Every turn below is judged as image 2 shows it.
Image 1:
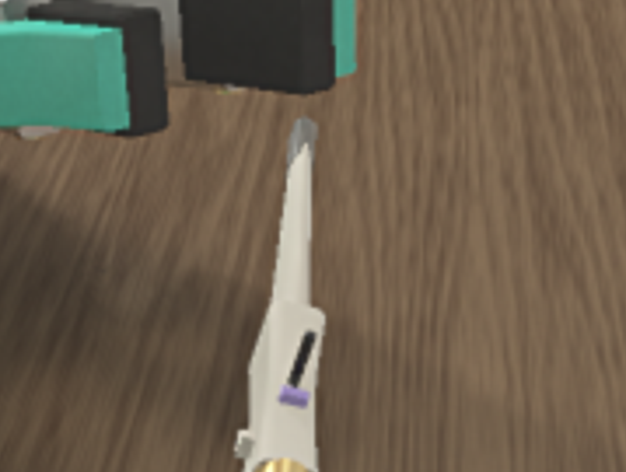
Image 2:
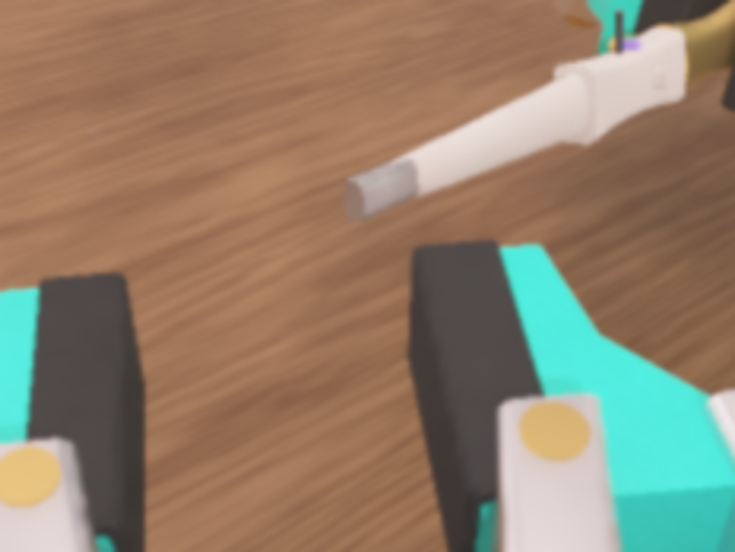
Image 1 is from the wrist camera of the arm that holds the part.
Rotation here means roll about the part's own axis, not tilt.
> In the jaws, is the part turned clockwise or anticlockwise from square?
Anticlockwise
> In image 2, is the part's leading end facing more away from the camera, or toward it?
Toward
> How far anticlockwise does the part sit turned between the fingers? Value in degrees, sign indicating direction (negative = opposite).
+18
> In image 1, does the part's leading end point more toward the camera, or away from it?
Away
